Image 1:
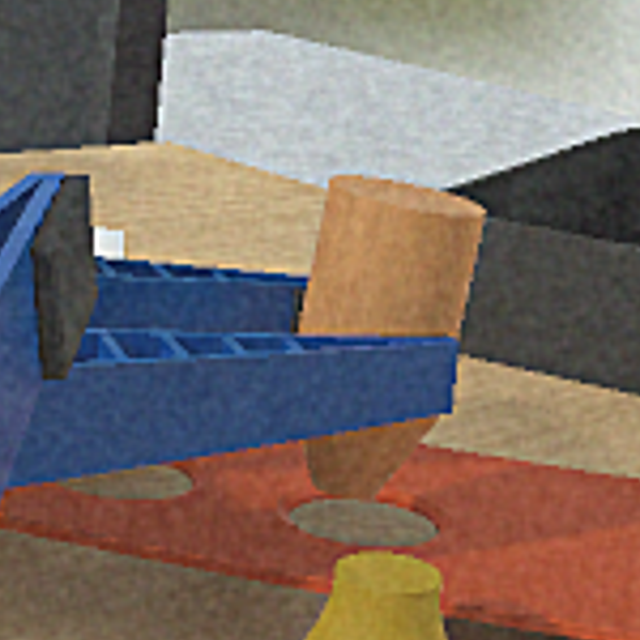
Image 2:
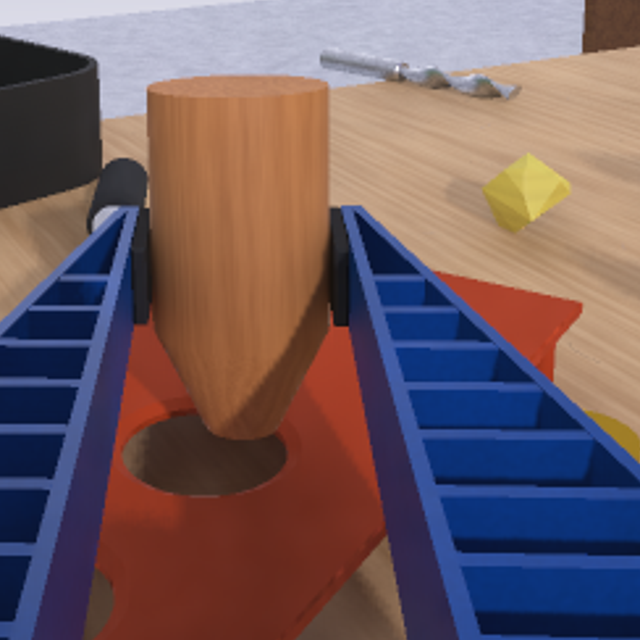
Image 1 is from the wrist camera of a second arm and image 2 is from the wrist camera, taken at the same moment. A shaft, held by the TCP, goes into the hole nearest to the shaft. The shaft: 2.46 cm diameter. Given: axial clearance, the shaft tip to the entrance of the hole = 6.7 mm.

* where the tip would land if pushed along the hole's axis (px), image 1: (339, 527)
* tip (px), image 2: (242, 424)
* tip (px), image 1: (343, 488)
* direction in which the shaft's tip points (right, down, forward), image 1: [-0.20, 0.98, 0.09]
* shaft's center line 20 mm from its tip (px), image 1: (370, 369)
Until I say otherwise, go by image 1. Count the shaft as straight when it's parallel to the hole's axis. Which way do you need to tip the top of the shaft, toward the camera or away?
toward
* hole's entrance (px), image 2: (204, 442)
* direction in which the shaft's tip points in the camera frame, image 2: [0.03, 0.99, 0.16]
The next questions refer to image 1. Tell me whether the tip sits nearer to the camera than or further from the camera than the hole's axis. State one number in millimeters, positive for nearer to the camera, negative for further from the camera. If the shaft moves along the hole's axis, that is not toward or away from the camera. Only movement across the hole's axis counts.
7.7
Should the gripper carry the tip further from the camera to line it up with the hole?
yes
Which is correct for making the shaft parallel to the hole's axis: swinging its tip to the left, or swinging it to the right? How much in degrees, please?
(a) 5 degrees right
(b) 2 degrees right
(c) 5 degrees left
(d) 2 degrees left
a
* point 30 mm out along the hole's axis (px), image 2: (200, 253)
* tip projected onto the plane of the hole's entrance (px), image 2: (242, 466)
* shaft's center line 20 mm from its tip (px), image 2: (240, 287)
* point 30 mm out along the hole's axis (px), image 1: (385, 338)
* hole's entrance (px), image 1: (364, 513)
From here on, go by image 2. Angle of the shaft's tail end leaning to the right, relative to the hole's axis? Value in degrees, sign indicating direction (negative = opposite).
0
